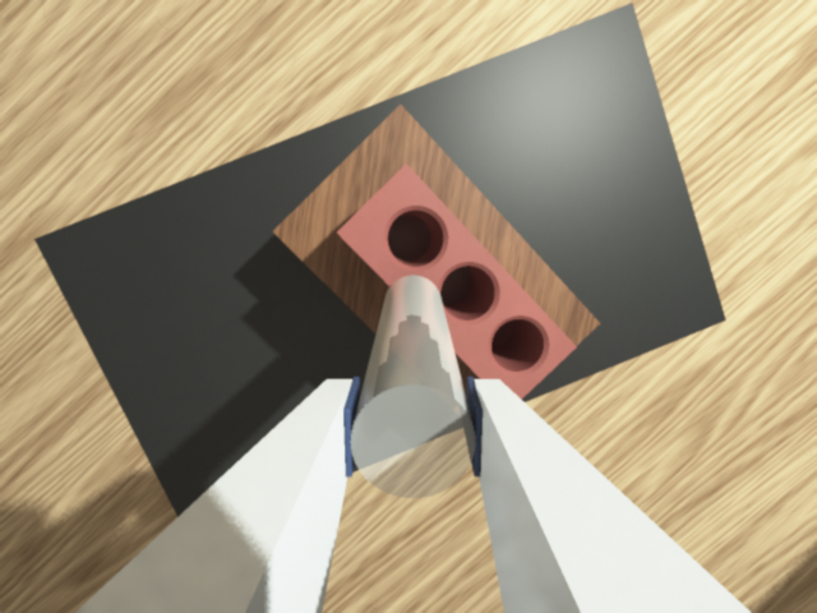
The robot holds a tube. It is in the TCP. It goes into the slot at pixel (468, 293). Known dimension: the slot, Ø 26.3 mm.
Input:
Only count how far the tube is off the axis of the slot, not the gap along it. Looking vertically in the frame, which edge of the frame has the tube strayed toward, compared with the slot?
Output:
The bottom edge
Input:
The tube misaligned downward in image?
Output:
Yes
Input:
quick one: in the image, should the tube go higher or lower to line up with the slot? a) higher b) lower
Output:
a
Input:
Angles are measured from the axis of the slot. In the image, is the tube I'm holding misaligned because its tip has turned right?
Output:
Yes
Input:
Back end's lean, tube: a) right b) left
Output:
b
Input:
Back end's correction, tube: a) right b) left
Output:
a
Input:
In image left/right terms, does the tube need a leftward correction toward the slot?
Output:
No
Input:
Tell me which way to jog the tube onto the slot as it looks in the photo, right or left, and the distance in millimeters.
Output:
Right, 27.1 millimeters
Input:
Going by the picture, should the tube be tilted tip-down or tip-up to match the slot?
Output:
tip-down
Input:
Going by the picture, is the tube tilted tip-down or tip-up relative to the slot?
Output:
tip-up
